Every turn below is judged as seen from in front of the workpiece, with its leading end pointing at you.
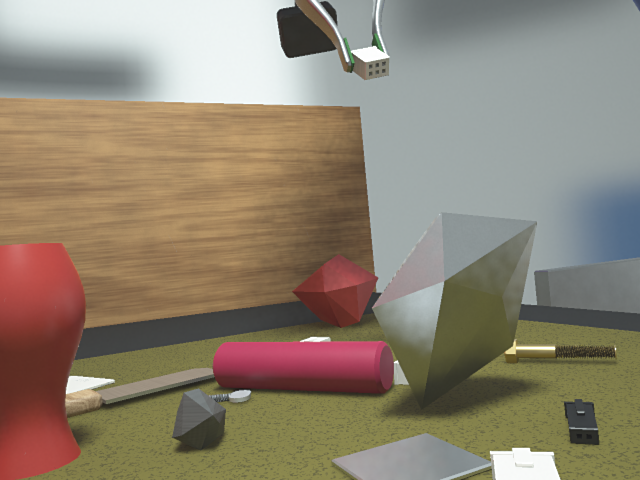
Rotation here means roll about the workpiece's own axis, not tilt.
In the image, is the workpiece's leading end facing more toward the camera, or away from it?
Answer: toward
